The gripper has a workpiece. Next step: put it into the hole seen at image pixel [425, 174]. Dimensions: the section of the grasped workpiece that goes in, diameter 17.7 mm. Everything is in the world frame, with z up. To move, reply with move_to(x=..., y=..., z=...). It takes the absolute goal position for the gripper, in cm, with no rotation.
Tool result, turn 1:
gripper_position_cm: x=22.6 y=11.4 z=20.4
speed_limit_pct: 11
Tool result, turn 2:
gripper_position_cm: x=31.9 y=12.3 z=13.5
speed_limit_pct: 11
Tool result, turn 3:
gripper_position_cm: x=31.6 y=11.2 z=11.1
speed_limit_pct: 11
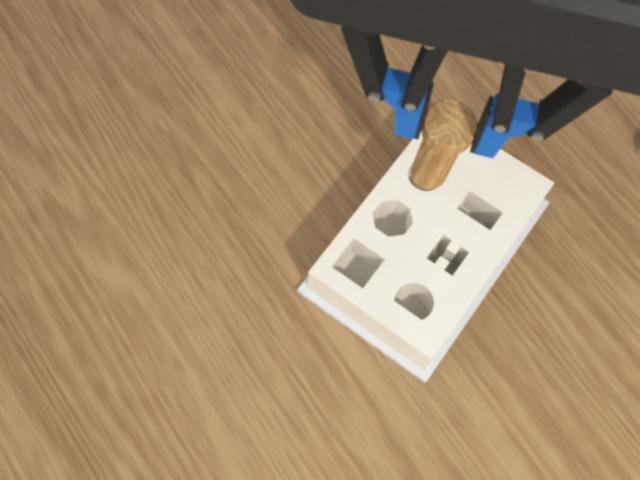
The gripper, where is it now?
x=31.6 y=11.2 z=11.1
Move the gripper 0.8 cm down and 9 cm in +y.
move_to(x=31.6, y=20.2, z=10.3)
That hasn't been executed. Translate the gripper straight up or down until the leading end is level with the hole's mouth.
move_to(x=31.6, y=11.2, z=7.3)
